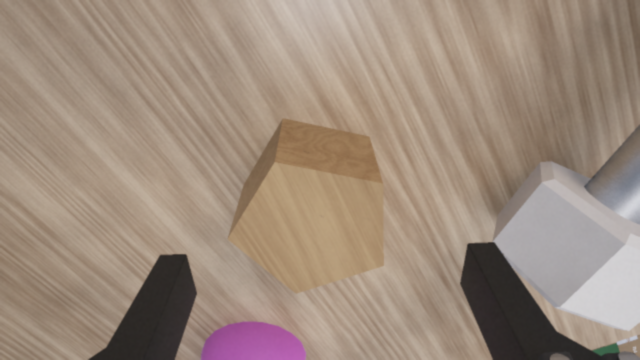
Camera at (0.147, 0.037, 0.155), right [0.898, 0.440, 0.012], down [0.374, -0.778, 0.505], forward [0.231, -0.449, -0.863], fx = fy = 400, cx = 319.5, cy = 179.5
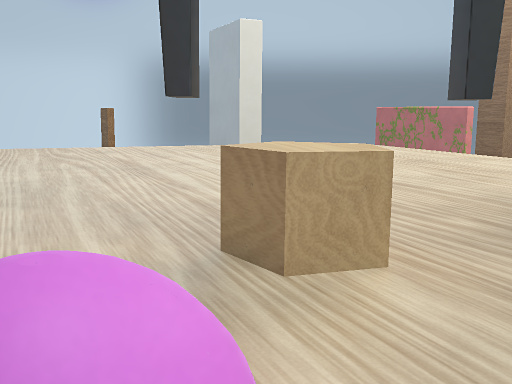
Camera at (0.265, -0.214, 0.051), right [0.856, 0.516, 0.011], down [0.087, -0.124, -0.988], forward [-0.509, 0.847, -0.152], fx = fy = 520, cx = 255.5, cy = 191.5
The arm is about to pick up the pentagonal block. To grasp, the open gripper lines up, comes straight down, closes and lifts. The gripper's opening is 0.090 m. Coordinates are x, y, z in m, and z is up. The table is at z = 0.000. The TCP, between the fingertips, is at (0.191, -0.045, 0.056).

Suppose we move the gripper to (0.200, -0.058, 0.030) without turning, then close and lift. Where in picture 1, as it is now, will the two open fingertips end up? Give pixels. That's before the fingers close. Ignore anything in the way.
(222, 258) and (443, 250)

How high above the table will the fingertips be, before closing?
0.030 m

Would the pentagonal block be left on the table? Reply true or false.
false

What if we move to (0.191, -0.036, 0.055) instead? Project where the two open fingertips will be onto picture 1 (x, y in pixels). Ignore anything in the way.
(200, 254) and (479, 244)

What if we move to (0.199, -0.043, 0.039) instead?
(227, 247) and (470, 238)
